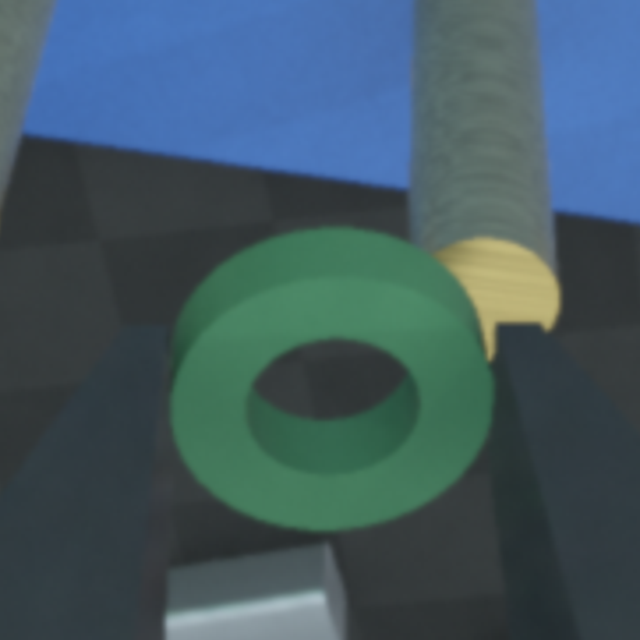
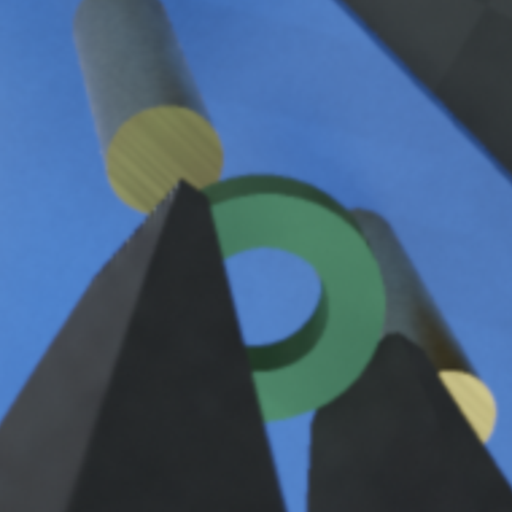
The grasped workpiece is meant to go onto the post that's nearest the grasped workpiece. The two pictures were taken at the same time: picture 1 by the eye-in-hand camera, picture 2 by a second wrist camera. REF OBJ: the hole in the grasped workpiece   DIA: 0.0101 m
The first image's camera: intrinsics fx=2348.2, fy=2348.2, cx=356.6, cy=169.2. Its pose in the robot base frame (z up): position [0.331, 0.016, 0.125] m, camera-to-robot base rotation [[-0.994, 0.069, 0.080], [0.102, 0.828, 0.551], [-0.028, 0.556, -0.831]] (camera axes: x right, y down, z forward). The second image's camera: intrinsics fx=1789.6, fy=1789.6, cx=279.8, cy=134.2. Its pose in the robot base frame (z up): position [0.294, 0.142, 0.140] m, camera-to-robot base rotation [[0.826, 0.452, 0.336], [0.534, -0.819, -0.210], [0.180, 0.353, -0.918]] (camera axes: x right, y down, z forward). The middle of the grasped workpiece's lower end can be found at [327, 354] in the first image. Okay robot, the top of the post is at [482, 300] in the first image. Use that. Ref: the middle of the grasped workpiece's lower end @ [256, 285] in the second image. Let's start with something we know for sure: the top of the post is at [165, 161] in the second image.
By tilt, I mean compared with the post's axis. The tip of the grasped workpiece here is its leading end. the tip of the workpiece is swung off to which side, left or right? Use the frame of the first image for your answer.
left
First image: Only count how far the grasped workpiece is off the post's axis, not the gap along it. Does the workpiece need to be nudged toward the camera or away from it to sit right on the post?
Away from it
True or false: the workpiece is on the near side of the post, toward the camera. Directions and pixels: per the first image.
True
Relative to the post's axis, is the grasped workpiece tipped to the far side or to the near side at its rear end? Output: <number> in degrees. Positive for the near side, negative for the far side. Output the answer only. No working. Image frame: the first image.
0
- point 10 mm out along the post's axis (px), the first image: [485, 402]
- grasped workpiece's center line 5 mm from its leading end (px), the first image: [333, 408]
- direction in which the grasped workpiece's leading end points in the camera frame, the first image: [-0.07, -0.55, 0.83]
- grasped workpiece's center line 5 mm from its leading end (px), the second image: [262, 310]
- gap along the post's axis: 8.3 mm
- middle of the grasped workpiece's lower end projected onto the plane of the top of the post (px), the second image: [239, 241]
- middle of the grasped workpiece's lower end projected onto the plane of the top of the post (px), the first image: [332, 271]
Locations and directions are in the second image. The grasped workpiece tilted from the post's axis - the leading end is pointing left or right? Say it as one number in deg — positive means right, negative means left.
+3
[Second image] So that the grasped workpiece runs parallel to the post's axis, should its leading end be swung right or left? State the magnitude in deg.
3° left
